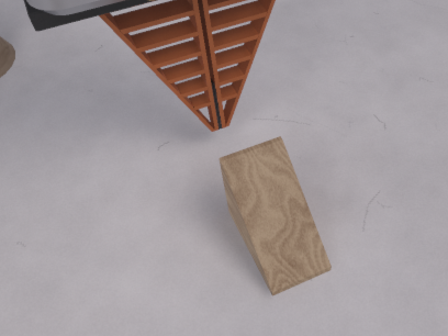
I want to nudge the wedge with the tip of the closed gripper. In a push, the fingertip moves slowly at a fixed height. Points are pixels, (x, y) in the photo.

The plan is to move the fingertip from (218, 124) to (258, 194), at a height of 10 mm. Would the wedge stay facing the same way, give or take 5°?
Yes.
